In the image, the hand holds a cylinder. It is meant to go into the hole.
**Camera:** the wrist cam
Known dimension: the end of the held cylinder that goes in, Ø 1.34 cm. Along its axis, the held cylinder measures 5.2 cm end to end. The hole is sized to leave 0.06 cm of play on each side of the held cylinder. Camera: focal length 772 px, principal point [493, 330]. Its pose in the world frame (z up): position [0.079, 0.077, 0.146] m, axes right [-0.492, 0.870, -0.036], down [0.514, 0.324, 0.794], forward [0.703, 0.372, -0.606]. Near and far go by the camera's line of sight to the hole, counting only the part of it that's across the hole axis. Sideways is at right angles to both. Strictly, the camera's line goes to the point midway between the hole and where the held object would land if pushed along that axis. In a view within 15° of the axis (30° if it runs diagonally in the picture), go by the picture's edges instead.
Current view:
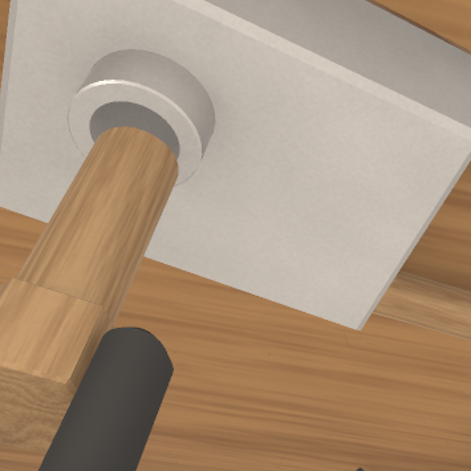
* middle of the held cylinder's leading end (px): [137, 161]
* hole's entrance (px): [135, 139]
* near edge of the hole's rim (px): [150, 109]
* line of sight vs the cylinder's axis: 41 degrees
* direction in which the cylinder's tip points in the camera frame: [-0.01, -0.74, 0.67]
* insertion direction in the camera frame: [-0.01, -0.74, 0.67]
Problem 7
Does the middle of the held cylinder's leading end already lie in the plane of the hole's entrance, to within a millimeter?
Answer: no
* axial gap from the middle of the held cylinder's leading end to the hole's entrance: 5.6 mm
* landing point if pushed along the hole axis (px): [146, 142]
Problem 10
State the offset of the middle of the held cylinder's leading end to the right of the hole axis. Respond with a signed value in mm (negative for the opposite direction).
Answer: 1.8
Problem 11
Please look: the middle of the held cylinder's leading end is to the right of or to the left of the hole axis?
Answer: right
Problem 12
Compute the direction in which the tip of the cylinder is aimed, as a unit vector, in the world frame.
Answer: [0.10, 0.00, -0.99]
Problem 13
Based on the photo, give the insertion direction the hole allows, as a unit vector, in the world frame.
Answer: [0.10, 0.00, -0.99]
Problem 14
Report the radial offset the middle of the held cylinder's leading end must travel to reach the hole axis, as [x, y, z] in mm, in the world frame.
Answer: [0.4, -1.8, 0.0]
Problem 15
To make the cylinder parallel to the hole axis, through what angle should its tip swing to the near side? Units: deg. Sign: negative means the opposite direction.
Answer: 0
